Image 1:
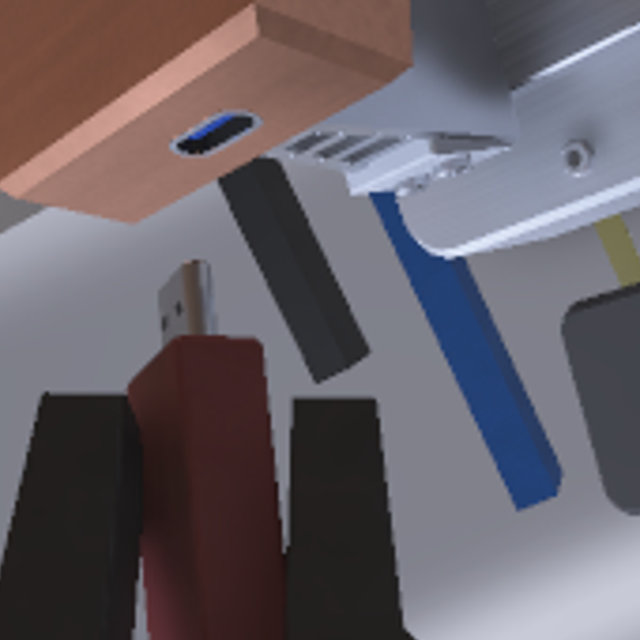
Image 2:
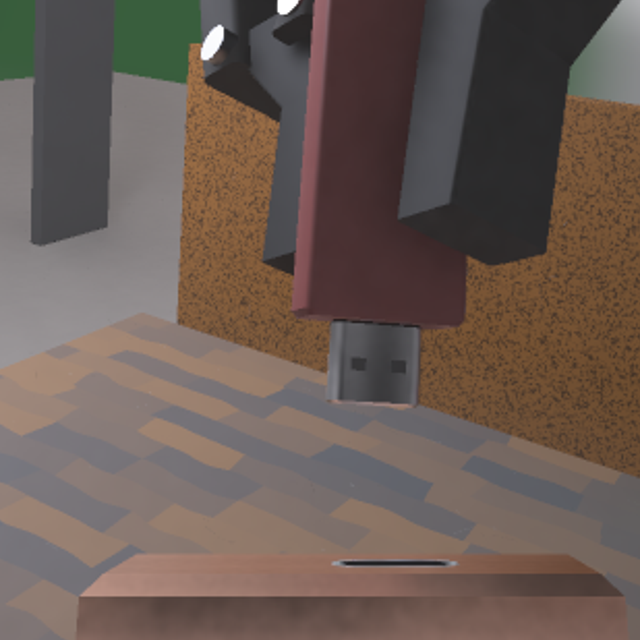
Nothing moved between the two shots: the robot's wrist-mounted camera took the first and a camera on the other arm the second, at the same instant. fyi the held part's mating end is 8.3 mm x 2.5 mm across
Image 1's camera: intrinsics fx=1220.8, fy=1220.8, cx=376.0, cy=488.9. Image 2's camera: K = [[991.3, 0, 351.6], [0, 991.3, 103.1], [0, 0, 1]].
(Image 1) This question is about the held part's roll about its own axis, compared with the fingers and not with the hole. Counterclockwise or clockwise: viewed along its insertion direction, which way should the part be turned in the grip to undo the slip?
It should be turned counterclockwise in the grip.

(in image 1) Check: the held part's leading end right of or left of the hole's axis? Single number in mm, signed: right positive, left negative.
-3.0

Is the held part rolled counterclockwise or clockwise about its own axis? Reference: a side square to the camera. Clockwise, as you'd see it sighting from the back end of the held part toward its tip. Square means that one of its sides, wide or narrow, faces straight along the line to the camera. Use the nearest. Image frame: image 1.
Clockwise

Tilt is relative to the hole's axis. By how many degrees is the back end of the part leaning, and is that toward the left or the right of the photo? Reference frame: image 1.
3°, toward the right.

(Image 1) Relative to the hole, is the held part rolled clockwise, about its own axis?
No

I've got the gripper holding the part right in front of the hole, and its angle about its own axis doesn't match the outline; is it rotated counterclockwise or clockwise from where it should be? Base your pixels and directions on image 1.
It's rotated 15° counterclockwise from where it should be.

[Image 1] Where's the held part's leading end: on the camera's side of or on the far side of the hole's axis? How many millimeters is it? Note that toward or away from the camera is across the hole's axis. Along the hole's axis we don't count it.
0.0 mm

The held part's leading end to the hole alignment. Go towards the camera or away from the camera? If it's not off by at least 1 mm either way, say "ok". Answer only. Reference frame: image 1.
ok

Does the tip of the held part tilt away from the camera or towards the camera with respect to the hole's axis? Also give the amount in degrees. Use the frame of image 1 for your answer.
2° away
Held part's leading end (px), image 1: [183, 277]
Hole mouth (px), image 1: [214, 134]
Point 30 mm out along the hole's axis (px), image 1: [227, 493]
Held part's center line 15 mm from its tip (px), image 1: [200, 458]
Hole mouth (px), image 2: [395, 563]
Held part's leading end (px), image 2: [372, 405]
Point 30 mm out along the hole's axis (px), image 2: [390, 197]
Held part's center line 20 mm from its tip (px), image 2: [384, 178]
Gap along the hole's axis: 12.2 mm
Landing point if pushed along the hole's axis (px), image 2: [373, 559]
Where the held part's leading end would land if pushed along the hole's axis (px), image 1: [178, 133]
